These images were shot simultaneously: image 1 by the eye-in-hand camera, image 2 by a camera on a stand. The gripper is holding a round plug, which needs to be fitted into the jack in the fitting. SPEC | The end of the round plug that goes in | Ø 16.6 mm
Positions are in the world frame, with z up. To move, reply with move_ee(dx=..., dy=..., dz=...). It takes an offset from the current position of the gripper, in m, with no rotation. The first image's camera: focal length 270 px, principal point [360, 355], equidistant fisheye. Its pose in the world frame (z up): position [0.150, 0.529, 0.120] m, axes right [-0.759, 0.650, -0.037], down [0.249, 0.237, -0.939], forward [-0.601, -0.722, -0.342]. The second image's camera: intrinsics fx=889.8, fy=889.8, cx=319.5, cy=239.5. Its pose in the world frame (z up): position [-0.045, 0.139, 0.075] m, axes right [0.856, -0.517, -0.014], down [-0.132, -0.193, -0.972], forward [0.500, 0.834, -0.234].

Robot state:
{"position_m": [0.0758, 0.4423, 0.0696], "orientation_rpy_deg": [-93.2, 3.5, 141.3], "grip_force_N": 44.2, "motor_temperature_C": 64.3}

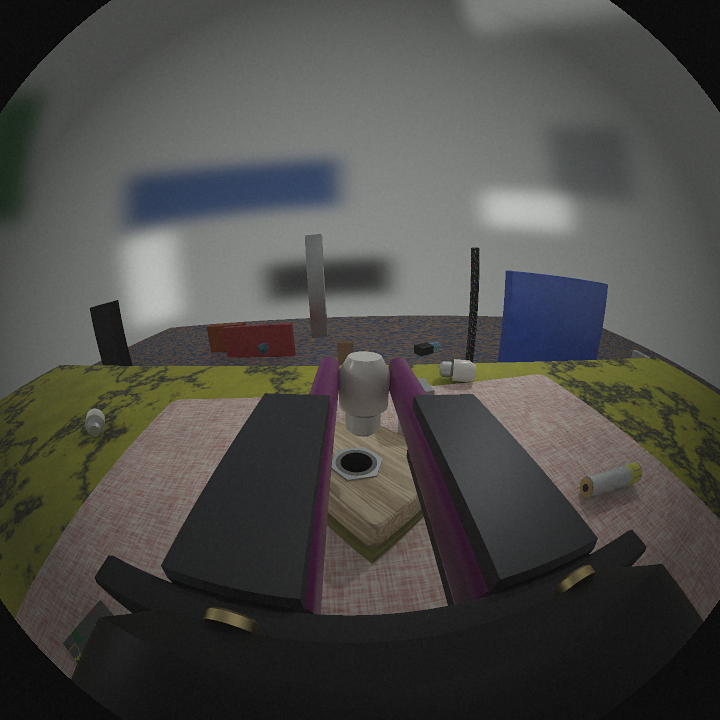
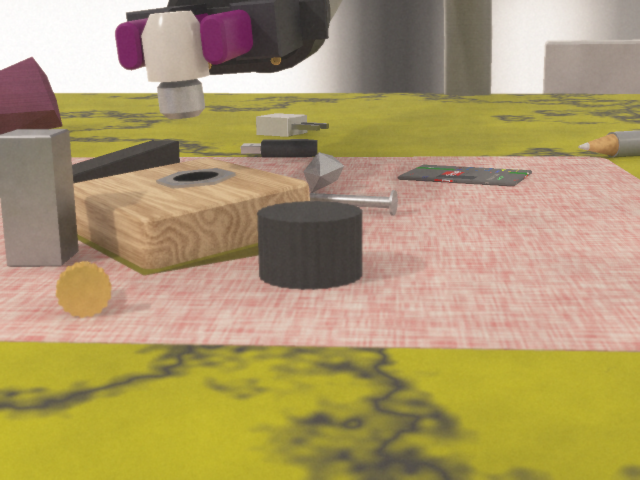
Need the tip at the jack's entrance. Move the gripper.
move_ee(dx=0.0023, dy=-0.0035, dz=-0.0221)

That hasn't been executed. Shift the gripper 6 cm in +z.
move_ee(dx=0.0000, dy=0.0000, dz=0.0600)
